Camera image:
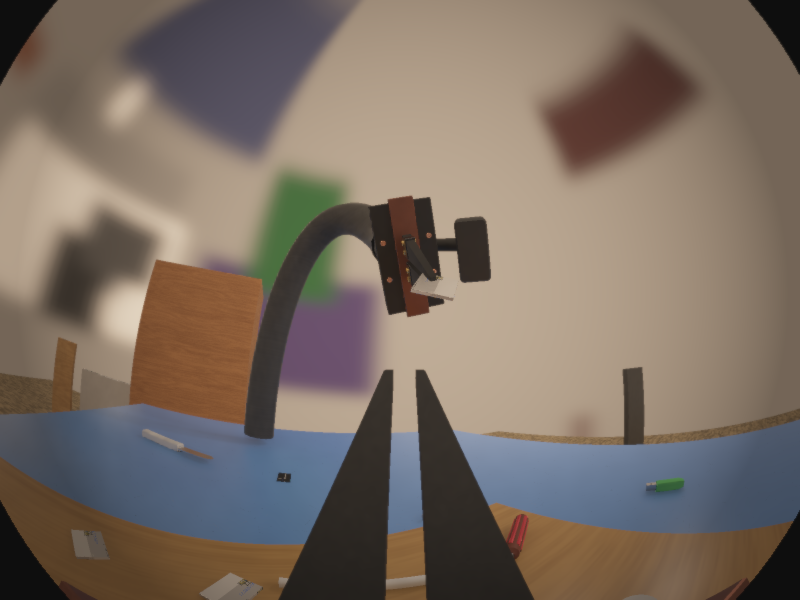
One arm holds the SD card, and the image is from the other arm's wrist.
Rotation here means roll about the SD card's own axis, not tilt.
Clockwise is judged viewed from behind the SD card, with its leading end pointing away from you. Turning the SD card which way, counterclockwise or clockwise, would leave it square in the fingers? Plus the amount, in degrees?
16° clockwise
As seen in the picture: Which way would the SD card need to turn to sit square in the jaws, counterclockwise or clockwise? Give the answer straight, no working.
counterclockwise
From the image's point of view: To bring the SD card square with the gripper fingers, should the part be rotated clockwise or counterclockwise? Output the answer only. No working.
counterclockwise
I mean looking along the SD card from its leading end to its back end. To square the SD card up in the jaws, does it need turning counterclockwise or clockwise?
counterclockwise
